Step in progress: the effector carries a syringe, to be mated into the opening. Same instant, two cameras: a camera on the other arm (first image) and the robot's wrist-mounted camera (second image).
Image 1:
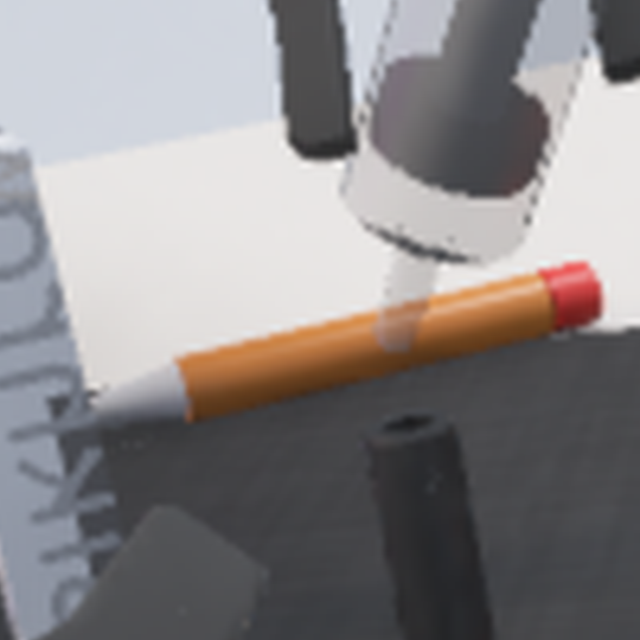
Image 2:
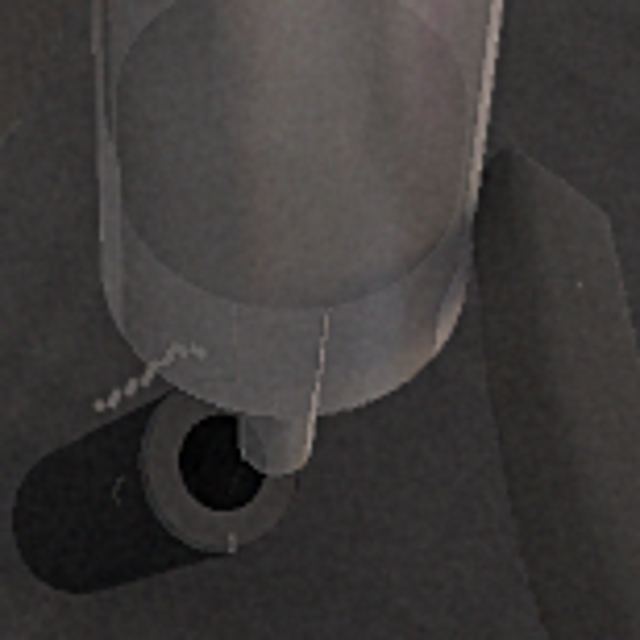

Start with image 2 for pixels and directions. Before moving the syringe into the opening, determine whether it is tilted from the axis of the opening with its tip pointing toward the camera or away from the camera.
Away
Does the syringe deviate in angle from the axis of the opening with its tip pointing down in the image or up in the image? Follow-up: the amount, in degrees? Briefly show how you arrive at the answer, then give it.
Tip at (275, 443)
30 mm back along its center line: (290, 120)
If it were straight, that would be at (478, 362)
The difference has a component of 297.6 px up in the image
At about 19.38 px/mm, that's 297.6 / 19.38 = 15.4 mm
Its rear end leans asin(15.4 / 30) = 31° that way, so its tip points down in the image
Final answer: Down, 31°
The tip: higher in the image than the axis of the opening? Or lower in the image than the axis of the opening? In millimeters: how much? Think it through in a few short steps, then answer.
Tip at (275, 443), opening at (223, 462)
Gap along the axis ≈ 10.2 mm
Pushed straight in, it lands at (222, 464)
Its miss has a component of 1.3 px down in the image
Scale that way ≈ 15.63 px/mm
Offset = 1.3 / 15.63 = 0.1 mm
Final answer: Lower, 0.1 mm
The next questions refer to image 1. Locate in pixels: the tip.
(392, 340)
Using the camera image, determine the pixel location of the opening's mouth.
(408, 424)
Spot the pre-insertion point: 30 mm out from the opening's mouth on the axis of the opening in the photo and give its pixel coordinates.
(360, 172)
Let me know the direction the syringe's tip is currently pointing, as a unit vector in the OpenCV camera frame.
[-0.32, 0.74, 0.60]
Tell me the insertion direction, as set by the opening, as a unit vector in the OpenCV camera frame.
[0.14, 0.92, 0.37]
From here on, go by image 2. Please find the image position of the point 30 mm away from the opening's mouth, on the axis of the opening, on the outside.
(400, 392)
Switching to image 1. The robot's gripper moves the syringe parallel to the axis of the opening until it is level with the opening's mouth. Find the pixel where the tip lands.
(408, 424)
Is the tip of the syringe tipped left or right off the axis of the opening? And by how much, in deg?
Left, 23°
